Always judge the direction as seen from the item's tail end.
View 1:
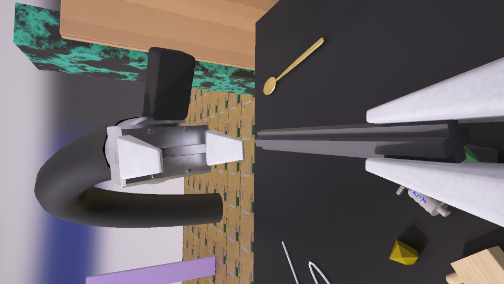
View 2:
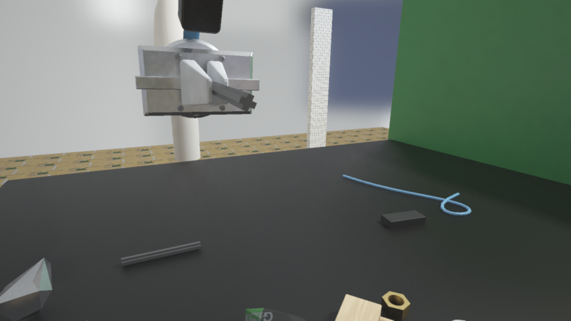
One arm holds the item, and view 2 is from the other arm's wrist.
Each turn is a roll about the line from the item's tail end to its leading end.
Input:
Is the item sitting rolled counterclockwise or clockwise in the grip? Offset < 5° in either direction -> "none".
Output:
Counterclockwise
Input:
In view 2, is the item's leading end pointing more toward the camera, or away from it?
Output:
Toward
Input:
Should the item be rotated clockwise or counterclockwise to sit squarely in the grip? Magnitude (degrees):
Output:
Clockwise, 23°
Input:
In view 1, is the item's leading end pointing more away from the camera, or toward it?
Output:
Away
